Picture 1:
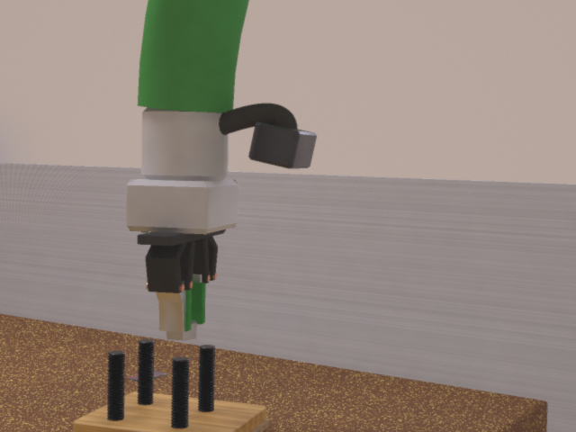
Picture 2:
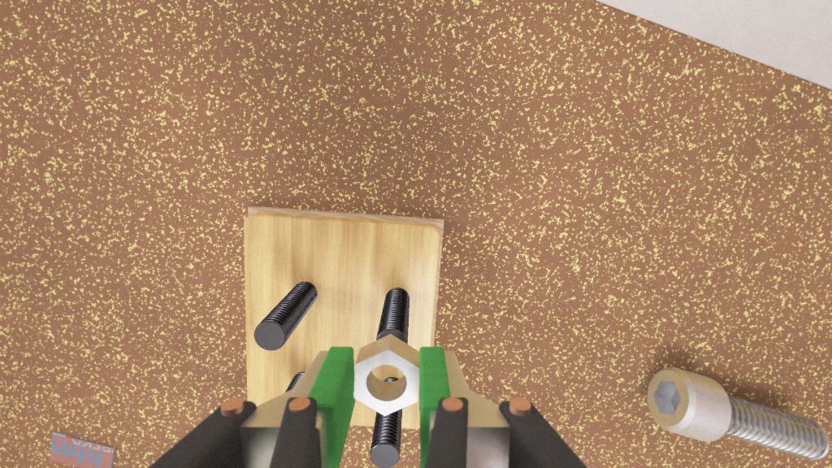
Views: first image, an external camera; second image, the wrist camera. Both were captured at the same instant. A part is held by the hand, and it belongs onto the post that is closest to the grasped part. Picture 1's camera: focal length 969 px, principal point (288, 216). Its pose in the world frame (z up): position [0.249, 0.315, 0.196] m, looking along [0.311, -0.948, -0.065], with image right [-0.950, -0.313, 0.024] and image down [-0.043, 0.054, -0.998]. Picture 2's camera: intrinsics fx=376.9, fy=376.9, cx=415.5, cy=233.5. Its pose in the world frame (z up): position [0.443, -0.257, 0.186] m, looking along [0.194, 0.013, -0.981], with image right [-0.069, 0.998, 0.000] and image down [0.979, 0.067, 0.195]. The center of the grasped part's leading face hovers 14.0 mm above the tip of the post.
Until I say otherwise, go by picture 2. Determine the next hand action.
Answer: It's lined up and straight, so guide it straight on.
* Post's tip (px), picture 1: (180, 358)
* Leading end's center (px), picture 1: (181, 337)
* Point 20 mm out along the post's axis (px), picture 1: (181, 328)
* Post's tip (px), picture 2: (391, 344)
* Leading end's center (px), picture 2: (388, 364)
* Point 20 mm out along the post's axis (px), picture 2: (387, 375)
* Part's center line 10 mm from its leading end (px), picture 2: (386, 382)
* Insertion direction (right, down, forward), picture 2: [0.00, -0.19, 0.98]
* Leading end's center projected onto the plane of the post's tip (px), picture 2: (391, 344)
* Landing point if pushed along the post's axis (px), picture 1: (180, 358)
